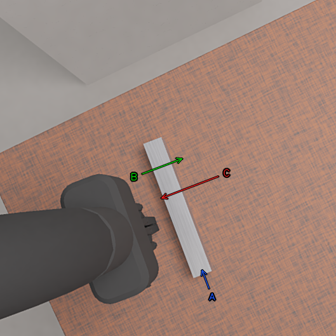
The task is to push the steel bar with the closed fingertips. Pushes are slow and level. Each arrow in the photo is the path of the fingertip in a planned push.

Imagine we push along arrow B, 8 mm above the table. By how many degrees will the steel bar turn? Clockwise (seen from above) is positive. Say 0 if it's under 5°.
25
